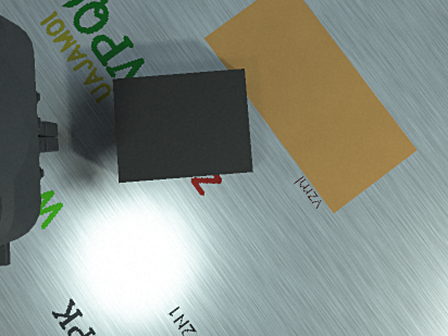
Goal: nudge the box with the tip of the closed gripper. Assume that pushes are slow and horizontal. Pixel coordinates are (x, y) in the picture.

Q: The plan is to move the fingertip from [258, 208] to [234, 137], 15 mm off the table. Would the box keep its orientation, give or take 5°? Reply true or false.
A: false
